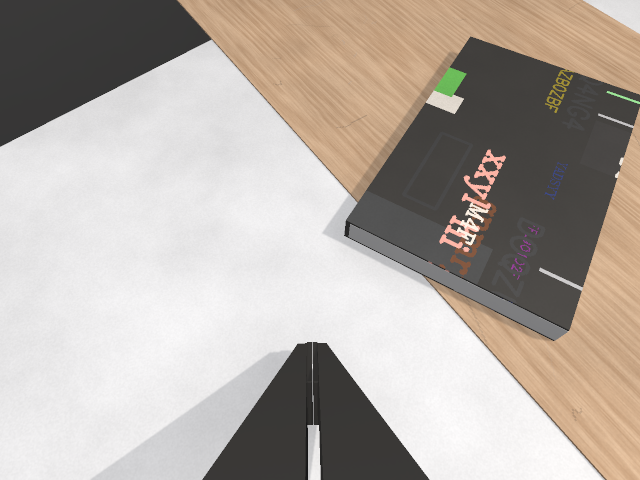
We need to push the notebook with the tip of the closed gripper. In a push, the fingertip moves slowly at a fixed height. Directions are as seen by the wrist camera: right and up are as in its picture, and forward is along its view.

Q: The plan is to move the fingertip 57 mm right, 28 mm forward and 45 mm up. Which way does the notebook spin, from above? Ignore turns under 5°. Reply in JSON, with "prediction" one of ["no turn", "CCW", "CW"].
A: {"prediction": "no turn"}
